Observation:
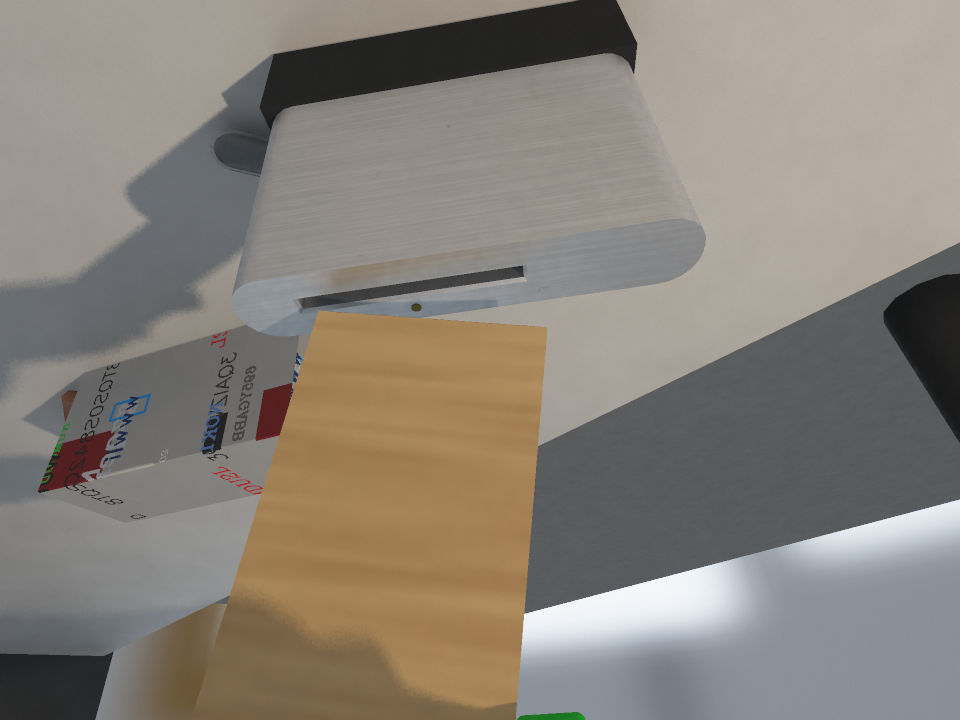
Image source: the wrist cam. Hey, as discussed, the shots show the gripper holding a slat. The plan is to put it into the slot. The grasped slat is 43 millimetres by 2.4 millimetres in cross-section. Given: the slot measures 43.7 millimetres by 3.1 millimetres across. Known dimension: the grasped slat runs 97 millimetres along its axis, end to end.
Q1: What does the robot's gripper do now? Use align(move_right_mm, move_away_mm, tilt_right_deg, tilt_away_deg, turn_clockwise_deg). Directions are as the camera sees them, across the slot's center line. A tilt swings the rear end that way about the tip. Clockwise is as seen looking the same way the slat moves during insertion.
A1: align(-3.8, -0.6, 11, -8, -4)
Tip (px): (431, 321)
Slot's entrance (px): (410, 290)
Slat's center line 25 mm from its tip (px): (405, 449)
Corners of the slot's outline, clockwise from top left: (296, 301), (523, 267), (524, 279), (303, 311)
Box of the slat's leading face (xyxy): [318, 310, 547, 333]
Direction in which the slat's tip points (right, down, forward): [0.13, -0.88, 0.46]
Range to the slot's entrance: 10.7 cm
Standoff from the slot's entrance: 7.2 mm
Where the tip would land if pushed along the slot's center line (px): (430, 292)
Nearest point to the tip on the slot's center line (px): (410, 319)
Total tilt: 14°
